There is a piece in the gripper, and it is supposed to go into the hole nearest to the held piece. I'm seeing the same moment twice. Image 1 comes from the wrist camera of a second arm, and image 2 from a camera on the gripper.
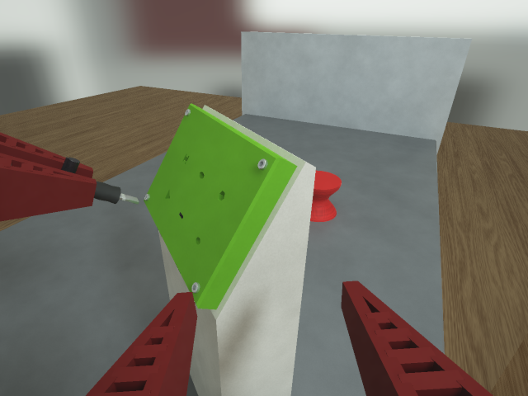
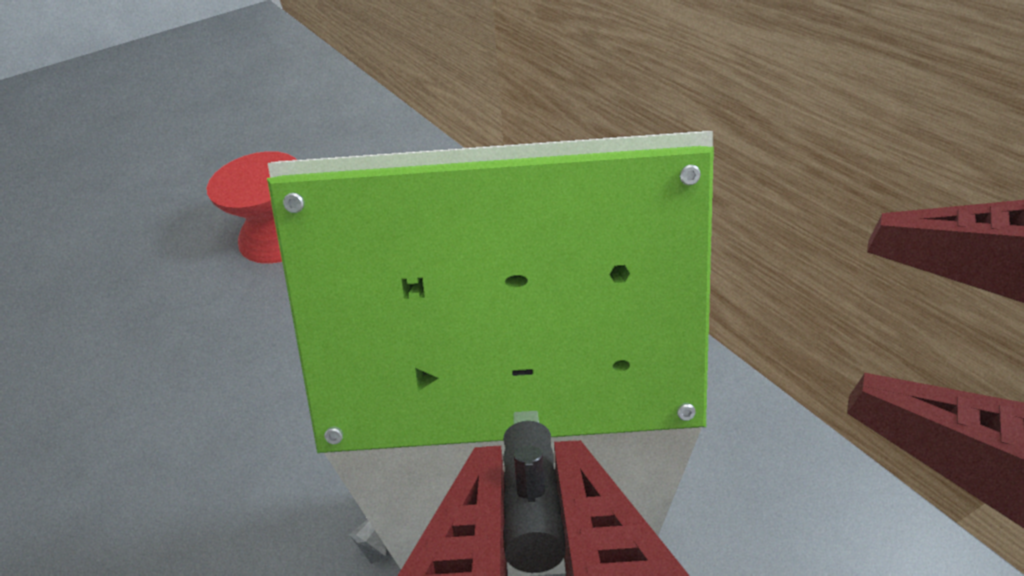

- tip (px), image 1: [137, 201]
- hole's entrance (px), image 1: [181, 215]
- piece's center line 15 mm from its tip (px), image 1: [102, 191]
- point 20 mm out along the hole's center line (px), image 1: [141, 204]
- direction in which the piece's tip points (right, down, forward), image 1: [0.73, 0.27, 0.63]
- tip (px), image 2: [525, 414]
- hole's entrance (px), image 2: [522, 372]
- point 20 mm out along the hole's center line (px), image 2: [525, 413]
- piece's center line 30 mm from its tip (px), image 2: [532, 514]
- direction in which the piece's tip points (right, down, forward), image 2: [-0.01, -0.27, 0.96]
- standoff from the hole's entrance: 22.4 mm
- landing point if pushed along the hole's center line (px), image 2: [522, 367]
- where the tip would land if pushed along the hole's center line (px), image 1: [182, 213]
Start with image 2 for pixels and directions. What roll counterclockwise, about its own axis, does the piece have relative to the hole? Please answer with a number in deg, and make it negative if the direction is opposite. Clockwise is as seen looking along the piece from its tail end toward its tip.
0.0
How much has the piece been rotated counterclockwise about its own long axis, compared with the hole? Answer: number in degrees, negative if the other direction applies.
0.0
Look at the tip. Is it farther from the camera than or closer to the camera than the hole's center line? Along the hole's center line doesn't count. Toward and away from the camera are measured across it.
closer
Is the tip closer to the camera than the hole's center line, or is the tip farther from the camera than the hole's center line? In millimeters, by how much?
closer, 1.2 mm
